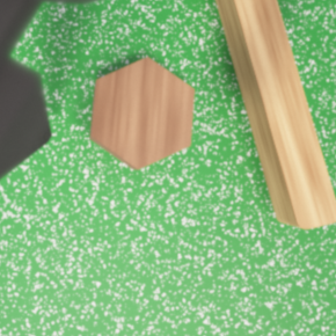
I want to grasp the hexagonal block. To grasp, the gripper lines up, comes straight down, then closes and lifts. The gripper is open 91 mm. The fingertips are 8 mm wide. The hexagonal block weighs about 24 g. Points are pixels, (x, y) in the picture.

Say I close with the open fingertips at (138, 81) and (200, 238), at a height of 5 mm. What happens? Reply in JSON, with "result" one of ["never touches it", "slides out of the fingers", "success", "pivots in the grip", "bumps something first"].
{"result": "bumps something first"}
